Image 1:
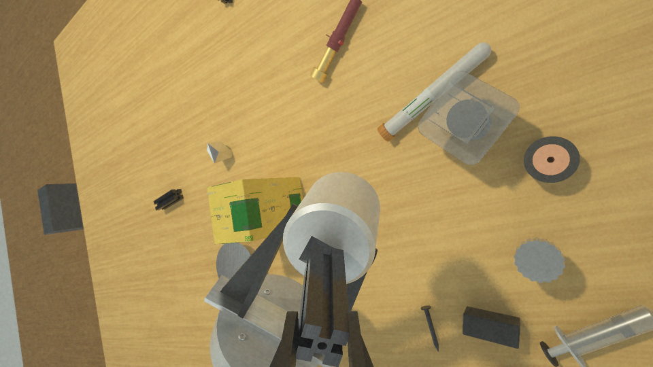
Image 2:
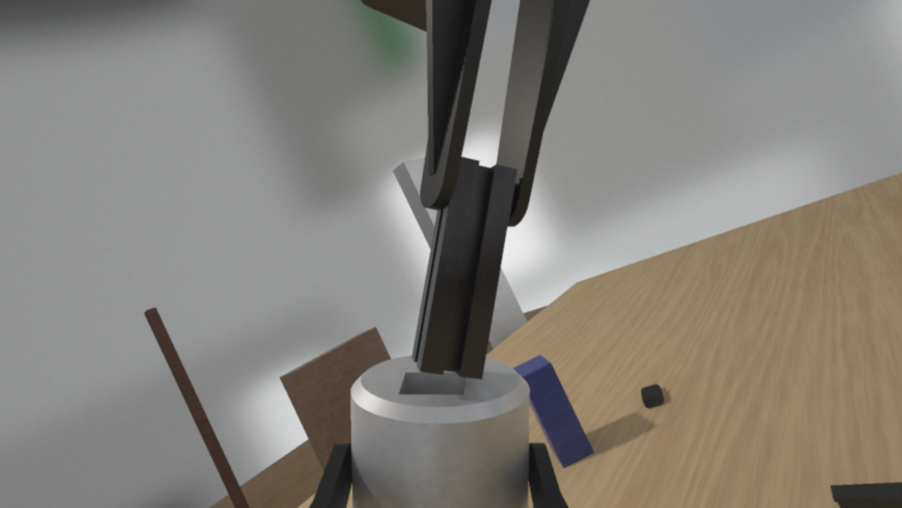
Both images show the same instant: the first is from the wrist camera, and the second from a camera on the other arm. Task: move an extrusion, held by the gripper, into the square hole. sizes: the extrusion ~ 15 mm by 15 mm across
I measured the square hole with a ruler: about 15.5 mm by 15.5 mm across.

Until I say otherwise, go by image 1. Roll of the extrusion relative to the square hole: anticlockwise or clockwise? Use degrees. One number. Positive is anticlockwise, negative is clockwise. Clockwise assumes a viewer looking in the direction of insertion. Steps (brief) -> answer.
Across its tip, its midline runs from (308, 256) to (339, 263)
Matched to the square hole, that would run from (309, 253) to (338, 266)
So it's rolled about 12° anticlockwise
So: 12
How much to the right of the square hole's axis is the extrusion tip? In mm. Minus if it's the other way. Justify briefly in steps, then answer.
Tip at (323, 260), square hole at (319, 255)
Gap along the axis ≈ 3.3 mm
Pushed straight in, it lands at (325, 256)
Its miss has a component of 6.0 px to the right
Scale that way ≈ 2.09 px/mm
Offset = 6.0 / 2.09 = 2.9 mm
So: 2.9
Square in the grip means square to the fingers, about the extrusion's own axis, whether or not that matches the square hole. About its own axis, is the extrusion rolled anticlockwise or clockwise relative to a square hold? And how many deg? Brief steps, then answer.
Across its tip, its midline runs from (308, 256) to (339, 263)
Square in the fingers, that would run from (307, 260) to (339, 260)
So it's rolled about 15° clockwise
So: 15° clockwise
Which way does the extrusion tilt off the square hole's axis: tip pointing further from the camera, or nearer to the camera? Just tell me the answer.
Further
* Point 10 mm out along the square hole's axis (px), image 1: (314, 267)
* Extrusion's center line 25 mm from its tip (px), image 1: (323, 294)
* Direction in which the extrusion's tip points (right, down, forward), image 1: [0.00, -0.33, 0.94]
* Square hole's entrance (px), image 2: (433, 382)
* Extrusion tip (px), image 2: (445, 367)
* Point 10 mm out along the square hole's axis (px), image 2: (433, 342)
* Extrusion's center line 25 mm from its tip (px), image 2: (462, 268)
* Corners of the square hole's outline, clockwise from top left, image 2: (405, 372), (464, 372), (466, 394), (398, 394)
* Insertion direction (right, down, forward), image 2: [0.00, 1.00, 0.07]
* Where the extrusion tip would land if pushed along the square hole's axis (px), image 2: (445, 380)
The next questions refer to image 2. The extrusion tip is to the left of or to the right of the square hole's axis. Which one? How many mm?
2.8 mm right
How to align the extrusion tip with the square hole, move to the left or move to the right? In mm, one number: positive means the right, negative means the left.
-2.8
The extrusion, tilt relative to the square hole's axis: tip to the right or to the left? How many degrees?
10° left
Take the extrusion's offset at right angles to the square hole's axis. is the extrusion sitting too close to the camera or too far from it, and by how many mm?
too far from the camera, 1.2 mm
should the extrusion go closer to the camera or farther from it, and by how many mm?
closer to the camera, 1.2 mm
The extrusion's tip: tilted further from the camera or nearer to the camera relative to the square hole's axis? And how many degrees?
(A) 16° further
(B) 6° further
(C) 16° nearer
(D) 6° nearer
D
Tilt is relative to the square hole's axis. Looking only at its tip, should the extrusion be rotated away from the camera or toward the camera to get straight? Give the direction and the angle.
Away from the camera, 6°
